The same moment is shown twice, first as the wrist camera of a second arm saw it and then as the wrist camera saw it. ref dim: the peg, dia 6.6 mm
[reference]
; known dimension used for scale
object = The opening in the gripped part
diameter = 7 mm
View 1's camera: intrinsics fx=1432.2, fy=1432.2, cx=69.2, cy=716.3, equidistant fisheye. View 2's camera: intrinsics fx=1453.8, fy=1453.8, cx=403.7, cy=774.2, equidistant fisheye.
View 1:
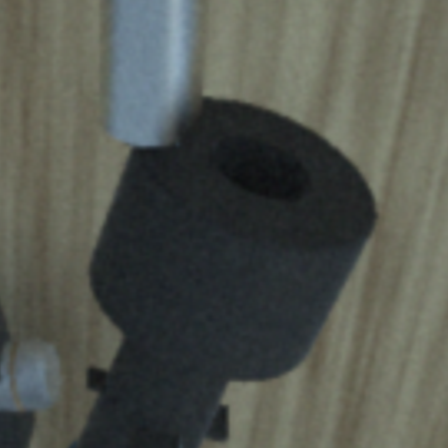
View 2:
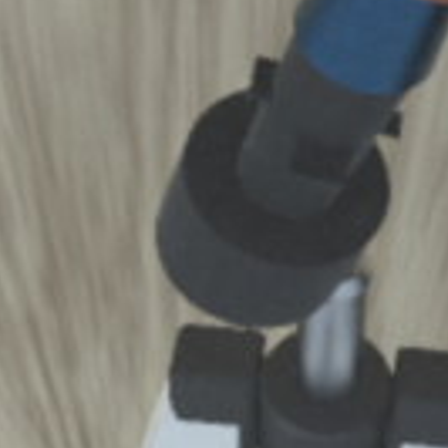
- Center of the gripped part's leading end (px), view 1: x=261, y=167
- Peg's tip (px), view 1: x=148, y=129
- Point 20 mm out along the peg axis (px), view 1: x=137, y=346
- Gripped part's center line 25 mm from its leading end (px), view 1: x=148, y=422
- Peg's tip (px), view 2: x=337, y=261
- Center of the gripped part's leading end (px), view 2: x=251, y=242
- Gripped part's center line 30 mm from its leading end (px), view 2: x=360, y=45
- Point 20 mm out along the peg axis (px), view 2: x=351, y=121
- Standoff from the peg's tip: 2.3 mm
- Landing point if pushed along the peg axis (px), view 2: x=251, y=256
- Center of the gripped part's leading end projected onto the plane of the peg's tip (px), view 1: x=264, y=140

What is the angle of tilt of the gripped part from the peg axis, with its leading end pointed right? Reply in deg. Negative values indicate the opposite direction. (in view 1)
15

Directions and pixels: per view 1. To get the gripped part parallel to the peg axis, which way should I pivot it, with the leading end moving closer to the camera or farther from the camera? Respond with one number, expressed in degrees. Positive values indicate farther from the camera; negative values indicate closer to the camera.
-4

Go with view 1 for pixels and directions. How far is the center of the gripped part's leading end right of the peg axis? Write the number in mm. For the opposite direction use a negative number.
7.5

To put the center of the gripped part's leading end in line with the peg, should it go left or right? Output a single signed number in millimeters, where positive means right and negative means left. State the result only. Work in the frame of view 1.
-7.5

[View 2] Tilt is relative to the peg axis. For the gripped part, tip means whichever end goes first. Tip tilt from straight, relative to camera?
4° away from the camera.

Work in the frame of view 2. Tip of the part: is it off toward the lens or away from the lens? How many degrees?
Away from the lens, 4°
